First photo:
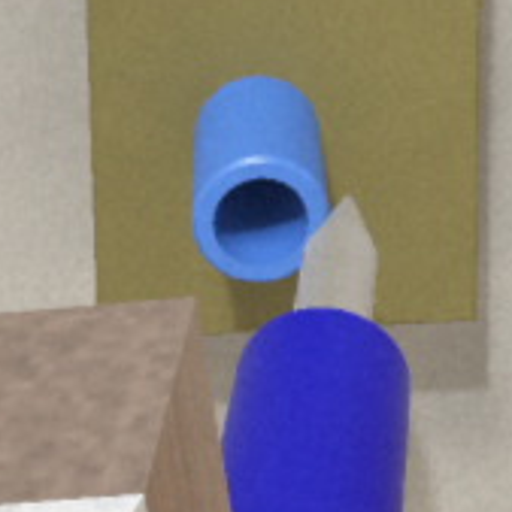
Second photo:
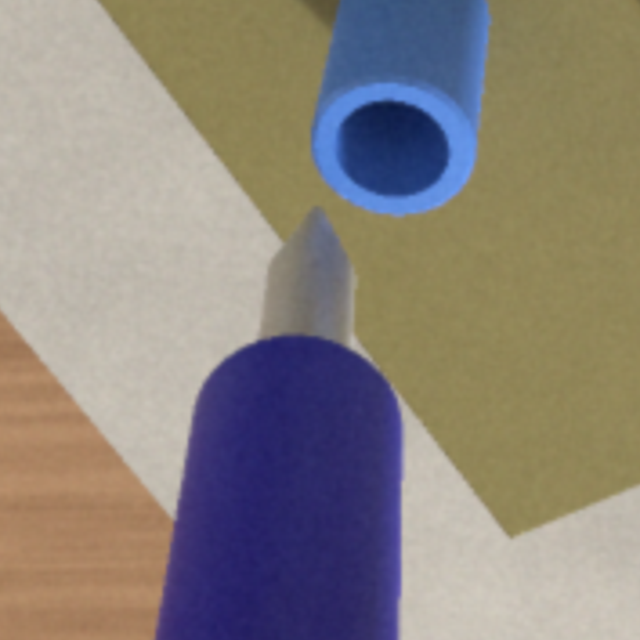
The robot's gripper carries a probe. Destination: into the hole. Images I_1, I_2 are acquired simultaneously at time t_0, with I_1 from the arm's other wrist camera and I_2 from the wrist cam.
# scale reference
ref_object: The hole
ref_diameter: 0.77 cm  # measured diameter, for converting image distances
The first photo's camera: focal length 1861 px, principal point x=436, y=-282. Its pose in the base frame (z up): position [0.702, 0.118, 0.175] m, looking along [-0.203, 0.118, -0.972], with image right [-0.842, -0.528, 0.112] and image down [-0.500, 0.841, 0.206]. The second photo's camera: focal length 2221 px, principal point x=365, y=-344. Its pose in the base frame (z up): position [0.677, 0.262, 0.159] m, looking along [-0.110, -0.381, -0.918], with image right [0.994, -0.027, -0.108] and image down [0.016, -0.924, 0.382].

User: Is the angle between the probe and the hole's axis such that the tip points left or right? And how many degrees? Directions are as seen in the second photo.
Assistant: left, 3°

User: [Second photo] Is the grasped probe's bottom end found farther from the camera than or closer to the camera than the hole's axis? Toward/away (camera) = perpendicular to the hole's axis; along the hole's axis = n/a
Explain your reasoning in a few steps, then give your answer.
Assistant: The second photo: tip at x=317, y=211, hole at x=391, y=149
The first photo: tip at x=348, y=200, hole at x=260, y=222
Let g be the gap along the axis, d the offset away from the second photo's camera, and s the offset to the right in the second photo
s ≈ -4.1 mm
In the second photo it looks 4.9 mm out along the axis: 0.58 g + 0.81 d + 0.02 s = 4.9
In the first photo it looks -1.2 mm out along the axis: 0.45 g - 0.64 d - 0.62 s = -1.2
Solving: g = 0.2 mm, d = 6.0 mm
So: farther

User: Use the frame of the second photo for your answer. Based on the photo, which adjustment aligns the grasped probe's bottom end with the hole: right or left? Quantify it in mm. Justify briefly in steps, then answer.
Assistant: Tip at x=317, y=211, hole at x=391, y=149
Gap along the axis ≈ 0.2 mm
Pushed straight in, it lands at x=317, y=209
Its miss has a component of 61.9 px left
Scale that way ≈ 15.03 px/mm
Offset = 61.9 / 15.03 = 4.1 mm
So: right, 4.1 mm

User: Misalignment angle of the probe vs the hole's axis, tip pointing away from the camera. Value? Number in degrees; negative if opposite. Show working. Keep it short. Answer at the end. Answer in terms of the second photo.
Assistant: If it were straight, the probe would be seen about 37° from end-on
It's seen about 30° from end-on
Its back end leans 37 - 30 = 7° closer to the camera, so its tip points farther from the camera
So: 7

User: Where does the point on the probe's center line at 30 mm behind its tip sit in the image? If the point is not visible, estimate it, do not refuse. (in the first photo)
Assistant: x=315, y=439

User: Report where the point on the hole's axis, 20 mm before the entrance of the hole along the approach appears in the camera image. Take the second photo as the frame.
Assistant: x=358, y=351

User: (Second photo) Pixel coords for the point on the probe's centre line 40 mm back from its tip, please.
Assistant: x=279, y=618

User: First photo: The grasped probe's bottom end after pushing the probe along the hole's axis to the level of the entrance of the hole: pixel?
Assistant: x=348, y=199
